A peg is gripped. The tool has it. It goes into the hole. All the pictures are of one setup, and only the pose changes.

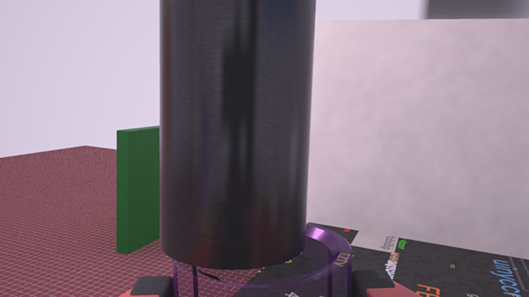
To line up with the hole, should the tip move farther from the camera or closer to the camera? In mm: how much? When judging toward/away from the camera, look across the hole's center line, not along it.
3.3 mm farther
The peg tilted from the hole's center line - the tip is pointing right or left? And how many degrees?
3° left
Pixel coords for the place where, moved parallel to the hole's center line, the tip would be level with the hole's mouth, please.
(233, 252)
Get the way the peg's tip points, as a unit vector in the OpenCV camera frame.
[-0.03, 0.99, 0.13]

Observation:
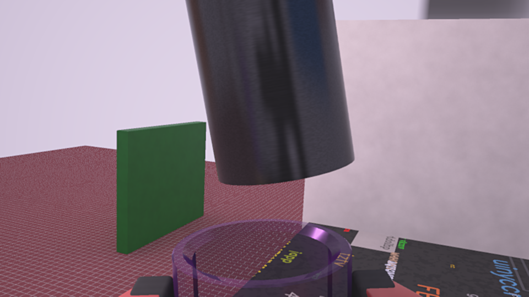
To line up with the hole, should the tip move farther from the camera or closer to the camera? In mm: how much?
3.2 mm closer
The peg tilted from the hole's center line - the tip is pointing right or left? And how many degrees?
8° right
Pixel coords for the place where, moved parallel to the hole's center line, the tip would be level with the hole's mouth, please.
(287, 239)
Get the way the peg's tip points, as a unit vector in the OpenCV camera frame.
[0.17, 0.98, 0.13]

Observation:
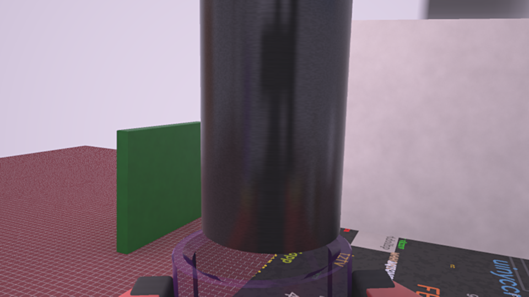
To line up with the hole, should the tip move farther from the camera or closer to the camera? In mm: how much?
0.8 mm closer
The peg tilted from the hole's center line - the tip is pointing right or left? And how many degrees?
2° left
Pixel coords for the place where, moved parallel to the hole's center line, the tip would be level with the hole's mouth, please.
(271, 243)
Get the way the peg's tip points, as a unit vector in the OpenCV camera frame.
[-0.02, 0.98, 0.19]

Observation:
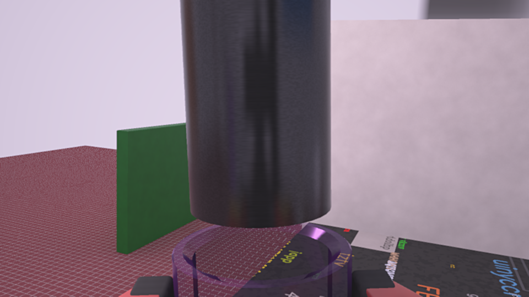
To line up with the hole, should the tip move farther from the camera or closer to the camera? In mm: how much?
0.0 mm
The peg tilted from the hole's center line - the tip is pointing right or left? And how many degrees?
0°
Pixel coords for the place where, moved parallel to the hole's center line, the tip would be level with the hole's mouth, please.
(261, 245)
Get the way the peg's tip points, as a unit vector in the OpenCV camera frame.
[0.02, 0.99, 0.14]
